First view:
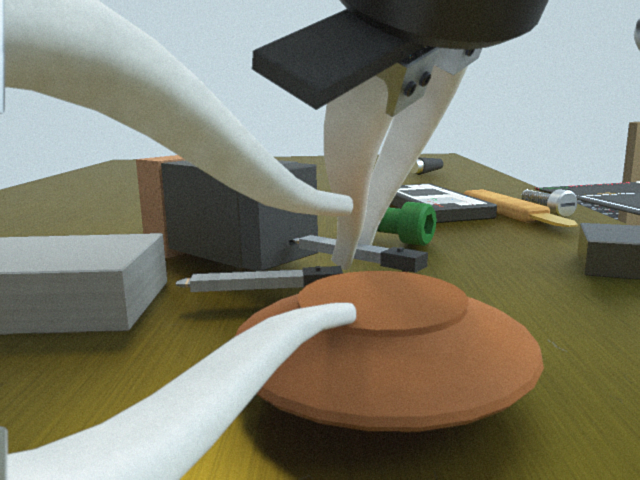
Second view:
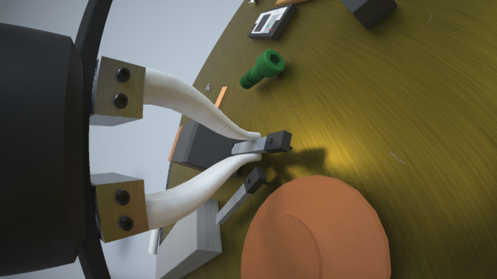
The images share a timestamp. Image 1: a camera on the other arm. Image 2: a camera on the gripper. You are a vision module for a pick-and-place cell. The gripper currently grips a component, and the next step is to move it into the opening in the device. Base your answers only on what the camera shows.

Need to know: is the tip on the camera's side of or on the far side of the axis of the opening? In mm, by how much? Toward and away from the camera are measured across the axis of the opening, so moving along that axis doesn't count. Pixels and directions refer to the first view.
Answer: Camera's side, 3 mm

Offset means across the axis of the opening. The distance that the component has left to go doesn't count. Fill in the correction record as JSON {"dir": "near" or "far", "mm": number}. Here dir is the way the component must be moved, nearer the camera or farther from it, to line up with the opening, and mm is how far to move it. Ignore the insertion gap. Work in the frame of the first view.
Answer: {"dir": "far", "mm": 3}

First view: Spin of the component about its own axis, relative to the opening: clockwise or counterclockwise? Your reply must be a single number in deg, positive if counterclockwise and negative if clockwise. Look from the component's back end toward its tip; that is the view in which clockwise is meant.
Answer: -1

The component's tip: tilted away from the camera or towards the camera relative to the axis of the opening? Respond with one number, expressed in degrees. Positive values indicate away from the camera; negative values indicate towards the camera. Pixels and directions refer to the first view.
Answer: -3

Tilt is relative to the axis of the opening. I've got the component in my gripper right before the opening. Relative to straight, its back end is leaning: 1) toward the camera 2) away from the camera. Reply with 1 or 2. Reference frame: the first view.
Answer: 2

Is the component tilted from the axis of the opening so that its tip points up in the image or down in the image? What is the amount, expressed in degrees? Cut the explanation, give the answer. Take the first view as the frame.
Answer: Down, 1°

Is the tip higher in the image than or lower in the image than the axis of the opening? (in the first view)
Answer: Higher
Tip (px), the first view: (294, 239)
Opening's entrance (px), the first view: (294, 241)
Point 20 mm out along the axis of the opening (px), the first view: (325, 248)
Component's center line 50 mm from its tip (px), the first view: (382, 255)
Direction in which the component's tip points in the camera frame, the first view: [-0.78, -0.14, 0.61]
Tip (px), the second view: (232, 150)
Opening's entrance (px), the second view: (233, 149)
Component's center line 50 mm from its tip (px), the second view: (266, 144)
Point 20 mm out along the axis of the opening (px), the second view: (244, 148)
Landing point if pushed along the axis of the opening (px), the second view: (231, 150)
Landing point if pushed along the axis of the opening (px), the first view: (291, 239)
